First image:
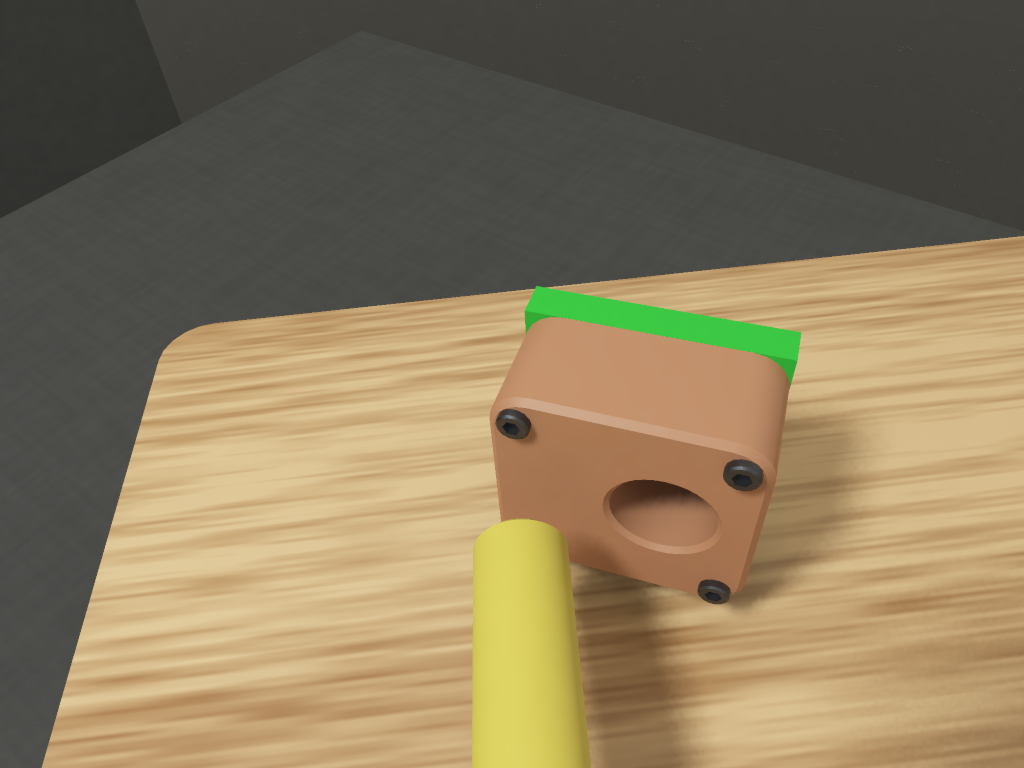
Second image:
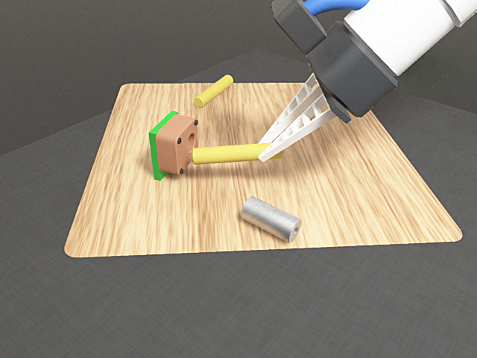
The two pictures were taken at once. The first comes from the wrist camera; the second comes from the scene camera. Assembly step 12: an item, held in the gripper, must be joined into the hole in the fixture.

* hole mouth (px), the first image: (661, 518)
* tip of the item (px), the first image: (520, 543)
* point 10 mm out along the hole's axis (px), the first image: (649, 562)
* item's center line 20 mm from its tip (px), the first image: (525, 638)
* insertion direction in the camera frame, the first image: [0.32, -0.70, 0.64]
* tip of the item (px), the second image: (192, 156)
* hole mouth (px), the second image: (191, 142)
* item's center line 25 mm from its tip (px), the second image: (216, 155)
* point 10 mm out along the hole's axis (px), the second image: (199, 144)
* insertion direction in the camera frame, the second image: [-0.94, -0.23, 0.25]
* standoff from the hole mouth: 12.8 mm
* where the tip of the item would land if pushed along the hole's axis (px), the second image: (181, 154)
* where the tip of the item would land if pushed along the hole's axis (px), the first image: (540, 489)
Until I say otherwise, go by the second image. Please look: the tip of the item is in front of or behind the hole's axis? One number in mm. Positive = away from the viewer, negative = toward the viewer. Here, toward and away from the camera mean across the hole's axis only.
-19.1
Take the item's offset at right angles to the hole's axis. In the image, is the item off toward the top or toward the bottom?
Bottom
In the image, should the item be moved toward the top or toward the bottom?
Top
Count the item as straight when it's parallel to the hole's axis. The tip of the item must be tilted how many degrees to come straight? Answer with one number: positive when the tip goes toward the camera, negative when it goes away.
-13.7°
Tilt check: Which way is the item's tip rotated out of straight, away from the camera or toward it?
The tip is rotated 13.7° toward the camera.
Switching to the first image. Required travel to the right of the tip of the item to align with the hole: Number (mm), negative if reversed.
23.5
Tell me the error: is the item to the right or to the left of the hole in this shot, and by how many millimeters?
To the left, 23.5 millimeters
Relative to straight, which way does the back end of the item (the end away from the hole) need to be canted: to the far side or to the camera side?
Far side
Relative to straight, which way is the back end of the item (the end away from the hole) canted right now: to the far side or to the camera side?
Camera side
